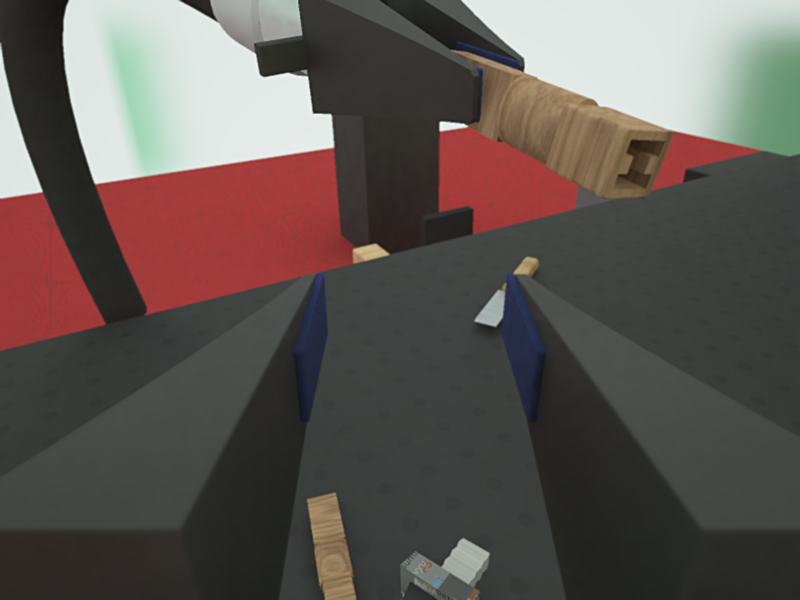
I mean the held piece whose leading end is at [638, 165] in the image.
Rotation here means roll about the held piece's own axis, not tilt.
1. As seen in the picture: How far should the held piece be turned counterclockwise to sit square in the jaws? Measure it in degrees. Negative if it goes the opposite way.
14

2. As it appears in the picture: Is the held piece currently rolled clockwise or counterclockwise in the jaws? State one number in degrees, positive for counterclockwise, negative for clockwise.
-14

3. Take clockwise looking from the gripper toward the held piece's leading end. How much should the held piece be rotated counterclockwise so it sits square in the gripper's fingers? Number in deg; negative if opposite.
-14
